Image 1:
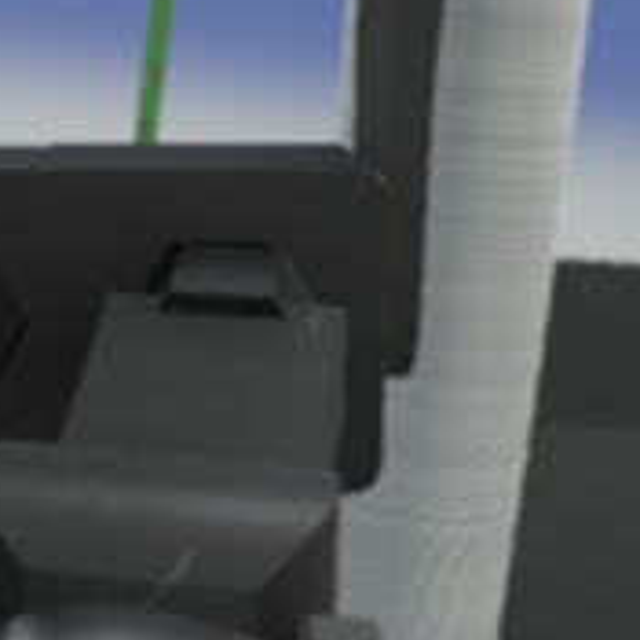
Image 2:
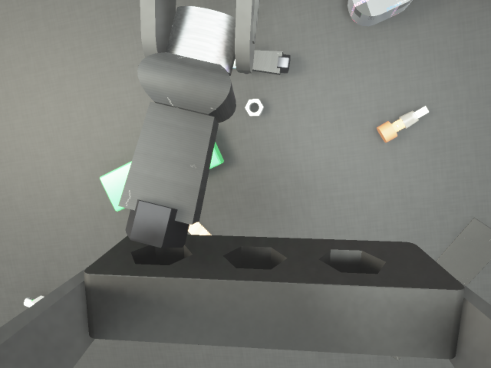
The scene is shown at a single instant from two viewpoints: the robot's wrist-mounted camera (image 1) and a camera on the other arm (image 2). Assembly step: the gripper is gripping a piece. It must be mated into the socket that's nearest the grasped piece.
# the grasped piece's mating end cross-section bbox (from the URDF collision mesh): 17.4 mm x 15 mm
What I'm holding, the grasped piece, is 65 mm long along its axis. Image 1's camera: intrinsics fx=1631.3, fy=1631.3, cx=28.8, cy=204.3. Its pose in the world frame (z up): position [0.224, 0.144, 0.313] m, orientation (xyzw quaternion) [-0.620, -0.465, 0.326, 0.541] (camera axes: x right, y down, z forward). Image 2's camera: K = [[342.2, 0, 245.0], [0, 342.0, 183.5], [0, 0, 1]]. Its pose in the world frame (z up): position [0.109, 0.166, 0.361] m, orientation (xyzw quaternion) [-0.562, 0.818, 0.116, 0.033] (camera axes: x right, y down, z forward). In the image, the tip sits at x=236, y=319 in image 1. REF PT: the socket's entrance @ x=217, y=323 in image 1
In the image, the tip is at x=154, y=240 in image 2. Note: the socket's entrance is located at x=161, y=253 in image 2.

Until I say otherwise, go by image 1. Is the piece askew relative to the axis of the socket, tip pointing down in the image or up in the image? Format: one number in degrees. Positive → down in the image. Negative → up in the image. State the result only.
-12
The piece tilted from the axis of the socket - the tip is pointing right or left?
right
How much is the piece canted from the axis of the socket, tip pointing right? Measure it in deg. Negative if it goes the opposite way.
12
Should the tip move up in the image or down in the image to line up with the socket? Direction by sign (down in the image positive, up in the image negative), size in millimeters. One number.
1.5
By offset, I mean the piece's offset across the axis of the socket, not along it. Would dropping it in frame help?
Yes
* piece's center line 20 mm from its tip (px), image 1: x=205, y=427
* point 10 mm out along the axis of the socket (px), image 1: x=226, y=350
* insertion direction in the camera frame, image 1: [0.03, -0.17, 0.98]
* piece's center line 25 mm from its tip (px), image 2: x=175, y=153
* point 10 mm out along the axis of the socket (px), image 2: x=160, y=219
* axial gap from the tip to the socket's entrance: 4.5 mm
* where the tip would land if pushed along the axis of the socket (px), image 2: x=154, y=255
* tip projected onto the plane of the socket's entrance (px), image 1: x=232, y=307
